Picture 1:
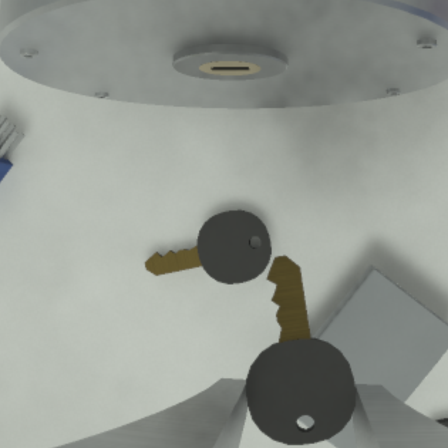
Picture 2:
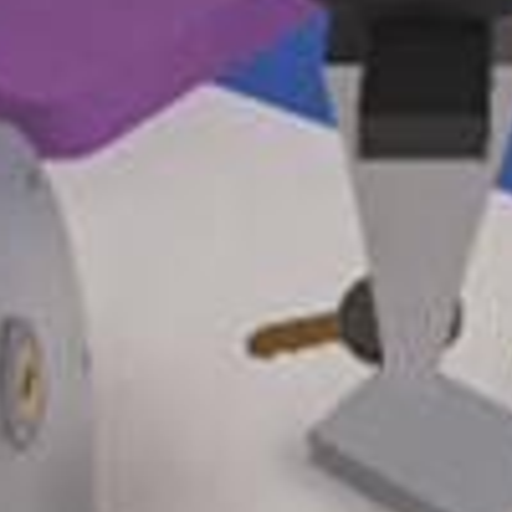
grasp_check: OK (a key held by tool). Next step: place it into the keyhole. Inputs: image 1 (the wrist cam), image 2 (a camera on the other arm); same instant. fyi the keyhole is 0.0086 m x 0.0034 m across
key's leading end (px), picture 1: [280, 256]
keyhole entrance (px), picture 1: [229, 68]
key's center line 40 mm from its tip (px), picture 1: [306, 431]
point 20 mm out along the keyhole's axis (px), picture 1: [228, 157]
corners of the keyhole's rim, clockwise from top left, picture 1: [209, 67], [248, 66], [249, 69], [212, 70]
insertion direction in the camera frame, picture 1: [0.00, -1.00, 0.08]
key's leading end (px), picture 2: [246, 348]
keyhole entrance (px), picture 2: [27, 382]
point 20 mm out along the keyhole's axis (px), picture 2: [128, 381]
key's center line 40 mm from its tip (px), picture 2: [448, 305]
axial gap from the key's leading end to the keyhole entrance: 42 mm
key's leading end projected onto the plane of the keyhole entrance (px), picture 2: [40, 352]
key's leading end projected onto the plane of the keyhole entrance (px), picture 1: [280, 70]

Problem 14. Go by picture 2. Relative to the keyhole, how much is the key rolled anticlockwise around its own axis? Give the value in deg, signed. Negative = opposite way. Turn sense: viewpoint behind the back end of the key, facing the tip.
0

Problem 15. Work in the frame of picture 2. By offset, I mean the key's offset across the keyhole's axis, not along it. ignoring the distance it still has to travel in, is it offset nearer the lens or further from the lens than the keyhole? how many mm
further from the lens, 10 mm

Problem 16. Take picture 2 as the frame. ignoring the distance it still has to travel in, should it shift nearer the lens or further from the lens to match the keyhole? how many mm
nearer the lens, 10 mm

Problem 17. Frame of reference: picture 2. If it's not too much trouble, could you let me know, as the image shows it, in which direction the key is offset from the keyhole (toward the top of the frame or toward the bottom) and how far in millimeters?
Toward the top of the frame, 6 mm

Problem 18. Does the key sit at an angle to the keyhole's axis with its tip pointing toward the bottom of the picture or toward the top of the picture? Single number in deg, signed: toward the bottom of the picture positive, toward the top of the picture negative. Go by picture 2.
10

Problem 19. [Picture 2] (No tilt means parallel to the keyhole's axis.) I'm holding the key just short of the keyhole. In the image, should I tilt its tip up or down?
Up
